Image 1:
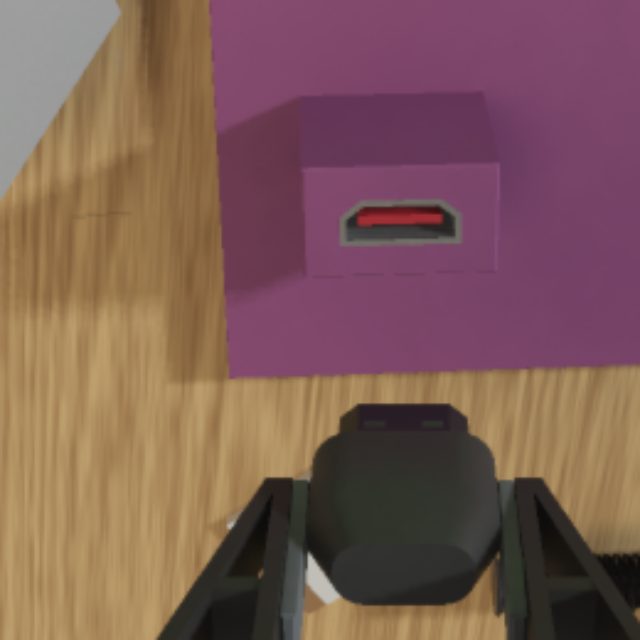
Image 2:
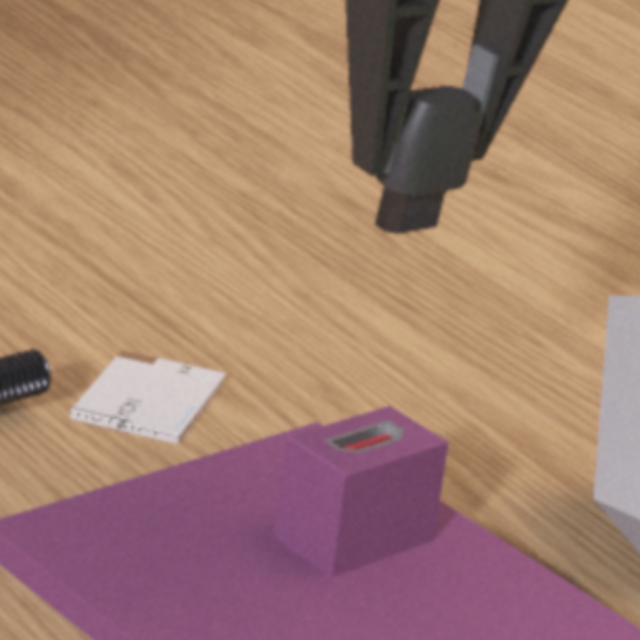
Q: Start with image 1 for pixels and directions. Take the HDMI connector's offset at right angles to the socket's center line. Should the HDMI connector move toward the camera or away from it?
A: away
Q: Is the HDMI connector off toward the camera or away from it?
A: toward
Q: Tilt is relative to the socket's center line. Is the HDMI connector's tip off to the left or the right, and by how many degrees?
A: The right, 3°
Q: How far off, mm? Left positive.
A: 2.1 mm
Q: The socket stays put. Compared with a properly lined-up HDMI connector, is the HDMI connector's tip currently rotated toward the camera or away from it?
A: The tip is rotated 5° away from the camera.
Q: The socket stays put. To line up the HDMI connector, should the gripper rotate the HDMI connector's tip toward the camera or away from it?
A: Rotate the tip 5° toward the camera.
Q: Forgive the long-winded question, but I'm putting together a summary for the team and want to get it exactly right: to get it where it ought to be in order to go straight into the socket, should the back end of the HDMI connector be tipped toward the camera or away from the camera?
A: Away
